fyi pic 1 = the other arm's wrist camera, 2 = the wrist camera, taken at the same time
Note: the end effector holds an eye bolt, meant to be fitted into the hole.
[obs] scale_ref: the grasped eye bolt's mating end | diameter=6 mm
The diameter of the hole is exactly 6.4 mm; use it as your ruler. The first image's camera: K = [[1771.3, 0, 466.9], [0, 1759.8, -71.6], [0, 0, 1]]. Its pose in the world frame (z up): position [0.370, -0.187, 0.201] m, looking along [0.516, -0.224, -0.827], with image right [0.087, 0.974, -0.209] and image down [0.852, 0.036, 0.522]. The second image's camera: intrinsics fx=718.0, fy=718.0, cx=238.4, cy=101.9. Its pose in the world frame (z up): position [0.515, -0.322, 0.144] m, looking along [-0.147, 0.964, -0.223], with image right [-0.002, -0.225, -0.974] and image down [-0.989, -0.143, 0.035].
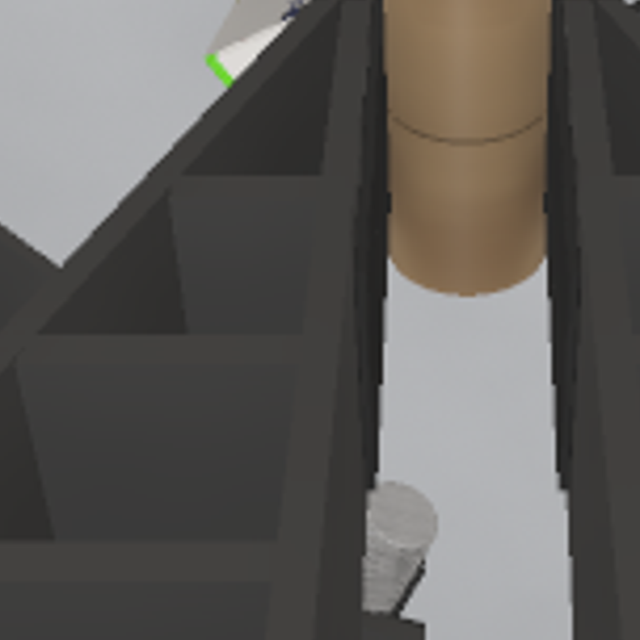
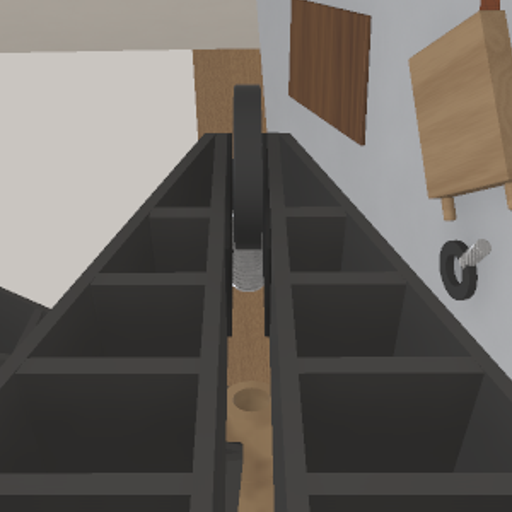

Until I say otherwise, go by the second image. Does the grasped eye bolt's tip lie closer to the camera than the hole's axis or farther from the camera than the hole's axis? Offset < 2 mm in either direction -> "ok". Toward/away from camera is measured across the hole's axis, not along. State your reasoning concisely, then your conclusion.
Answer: The second image: tip at (248, 278), hole at (251, 399)
The first image: tip at (401, 512), hole at (467, 241)
Let g be the gap along the axis, d the offset away from the second image's camera, and s the offset to the right in the second image
s ≈ -0.2 mm
In the second image it looks 17.5 mm out along the axis: 0.81 g + 0.59 d = 17.5
In the first image it looks -4.7 mm across the axis (right is positive): 1.0 d - 0.02 s = -4.7
Solving: g = 25.0 mm, d = -4.7 mm
So: closer

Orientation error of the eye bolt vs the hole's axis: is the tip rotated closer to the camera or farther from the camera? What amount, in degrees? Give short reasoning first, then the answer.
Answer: If it were straight, the eye bolt would be seen about 63° from end-on
It's seen about 40° from end-on
Its tail end leans 63 - 40 = 23° closer to the camera, so its tip points farther from the camera
So: farther, 23°

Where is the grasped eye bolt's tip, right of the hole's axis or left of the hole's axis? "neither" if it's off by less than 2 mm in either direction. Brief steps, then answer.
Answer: Tip at (248, 278), hole at (251, 399)
Gap along the axis ≈ 25.0 mm
Pushed straight in, it lands at (250, 417)
Its miss has a component of 1.4 px left
Scale that way ≈ 5.98 px/mm
Offset = 1.4 / 5.98 = 0.2 mm
So: neither
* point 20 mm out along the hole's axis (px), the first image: (467, 459)
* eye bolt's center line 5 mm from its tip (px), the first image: (377, 556)
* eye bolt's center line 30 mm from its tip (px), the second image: (247, 125)
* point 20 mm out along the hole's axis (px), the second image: (250, 292)
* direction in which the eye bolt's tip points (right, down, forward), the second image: [0.01, 0.81, 0.58]
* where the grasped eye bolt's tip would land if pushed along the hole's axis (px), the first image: (394, 245)

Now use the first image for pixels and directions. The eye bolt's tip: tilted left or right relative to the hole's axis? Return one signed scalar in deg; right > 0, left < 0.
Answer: 22

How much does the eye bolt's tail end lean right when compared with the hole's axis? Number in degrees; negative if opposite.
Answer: -22

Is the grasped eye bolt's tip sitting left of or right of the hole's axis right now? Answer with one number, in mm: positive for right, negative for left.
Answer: -4.7

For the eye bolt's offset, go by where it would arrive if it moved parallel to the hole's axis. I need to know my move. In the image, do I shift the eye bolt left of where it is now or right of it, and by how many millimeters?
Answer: Right of it, 4.7 mm
